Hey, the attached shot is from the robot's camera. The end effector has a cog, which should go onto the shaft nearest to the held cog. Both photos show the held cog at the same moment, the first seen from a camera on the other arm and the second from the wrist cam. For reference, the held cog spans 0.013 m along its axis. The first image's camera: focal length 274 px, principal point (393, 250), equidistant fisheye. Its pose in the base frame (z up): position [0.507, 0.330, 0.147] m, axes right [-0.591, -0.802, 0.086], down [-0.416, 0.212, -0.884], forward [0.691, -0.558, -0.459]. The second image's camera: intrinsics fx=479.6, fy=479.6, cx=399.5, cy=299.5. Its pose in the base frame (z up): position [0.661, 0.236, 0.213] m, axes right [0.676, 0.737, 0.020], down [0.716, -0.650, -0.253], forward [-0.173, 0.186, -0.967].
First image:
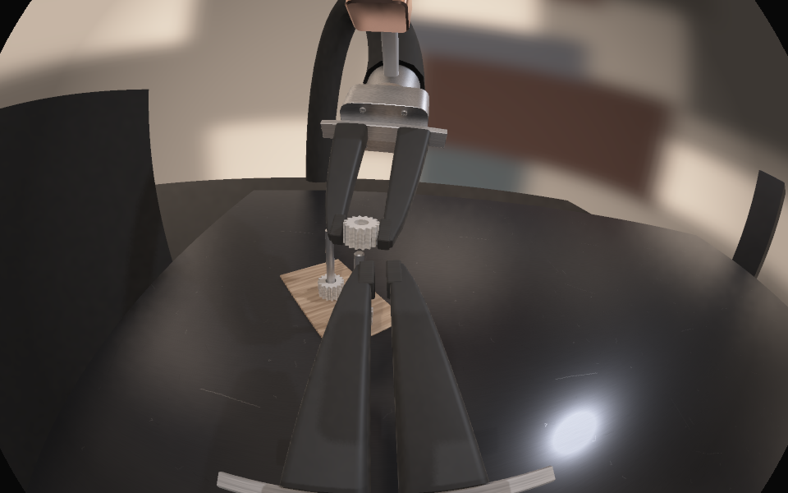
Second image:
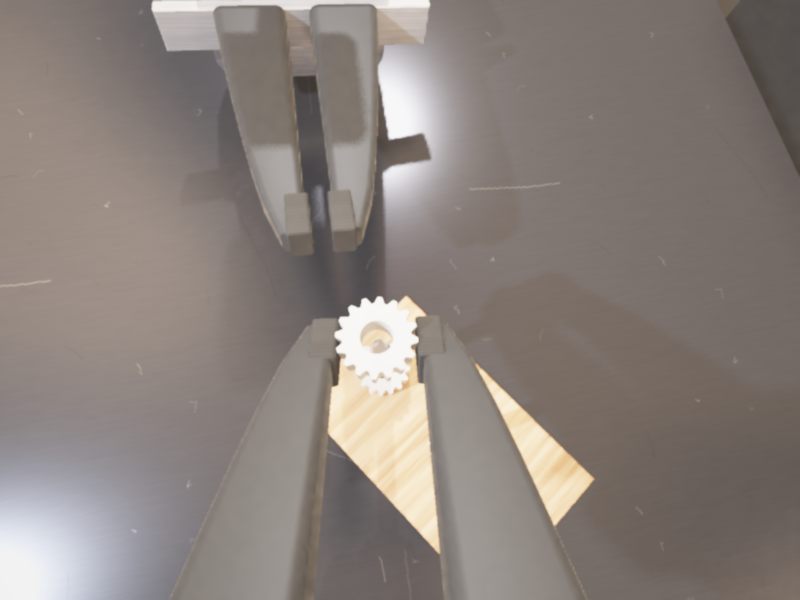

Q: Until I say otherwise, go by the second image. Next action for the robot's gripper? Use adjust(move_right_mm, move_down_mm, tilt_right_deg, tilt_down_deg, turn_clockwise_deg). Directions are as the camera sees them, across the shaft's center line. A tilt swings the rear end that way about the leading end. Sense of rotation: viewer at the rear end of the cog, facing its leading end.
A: adjust(0.7, 0.0, -1, 0, 0)
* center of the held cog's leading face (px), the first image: (360, 241)
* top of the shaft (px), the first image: (359, 252)
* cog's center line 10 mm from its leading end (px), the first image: (361, 227)
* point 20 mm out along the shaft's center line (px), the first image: (360, 224)
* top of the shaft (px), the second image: (380, 349)
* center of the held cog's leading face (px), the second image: (377, 345)
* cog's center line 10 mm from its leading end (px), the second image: (376, 339)
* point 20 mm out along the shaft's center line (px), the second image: (379, 338)
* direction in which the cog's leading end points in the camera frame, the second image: [-0.03, 0.26, 0.97]
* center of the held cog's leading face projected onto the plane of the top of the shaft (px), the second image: (378, 349)
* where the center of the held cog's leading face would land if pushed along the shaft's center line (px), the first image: (360, 252)
